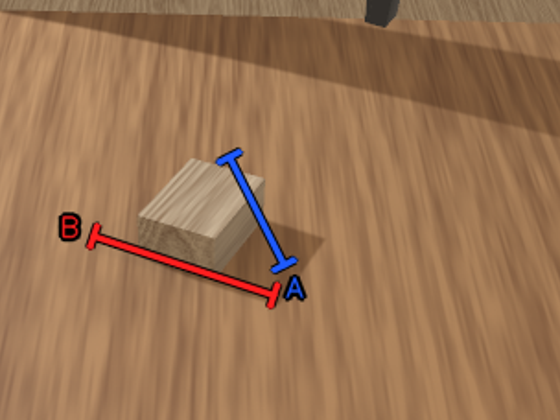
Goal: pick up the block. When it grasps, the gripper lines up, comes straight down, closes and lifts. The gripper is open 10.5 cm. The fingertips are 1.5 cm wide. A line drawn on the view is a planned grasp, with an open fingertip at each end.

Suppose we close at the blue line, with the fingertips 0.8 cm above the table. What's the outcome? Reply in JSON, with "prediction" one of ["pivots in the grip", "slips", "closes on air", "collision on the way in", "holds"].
{"prediction": "slips"}
